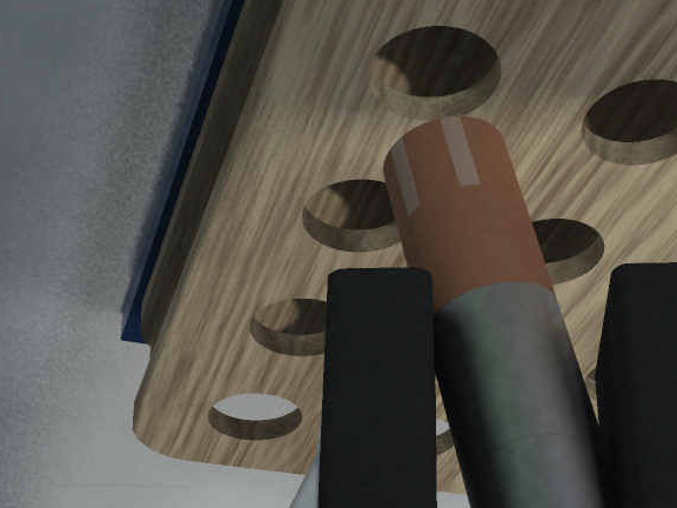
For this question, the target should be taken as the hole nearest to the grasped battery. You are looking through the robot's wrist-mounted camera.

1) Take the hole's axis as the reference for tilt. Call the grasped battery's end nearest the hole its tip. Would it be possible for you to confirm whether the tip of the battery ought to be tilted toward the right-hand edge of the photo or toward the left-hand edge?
It ought to be tilted toward the right-hand edge.
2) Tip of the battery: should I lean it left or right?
Right.
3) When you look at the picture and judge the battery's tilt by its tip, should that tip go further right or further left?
The tip should go further right.
